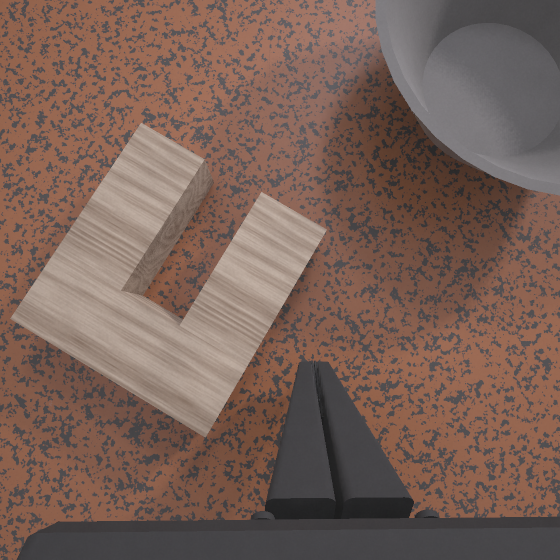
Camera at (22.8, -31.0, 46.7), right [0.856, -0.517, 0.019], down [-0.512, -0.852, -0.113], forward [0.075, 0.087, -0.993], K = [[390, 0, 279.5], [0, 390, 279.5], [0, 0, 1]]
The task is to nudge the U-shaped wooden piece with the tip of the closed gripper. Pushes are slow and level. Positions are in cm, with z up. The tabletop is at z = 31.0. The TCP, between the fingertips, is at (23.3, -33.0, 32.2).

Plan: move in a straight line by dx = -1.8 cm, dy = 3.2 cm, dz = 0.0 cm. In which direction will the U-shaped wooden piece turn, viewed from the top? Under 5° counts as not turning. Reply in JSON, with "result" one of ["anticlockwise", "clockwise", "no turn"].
{"result": "no turn"}
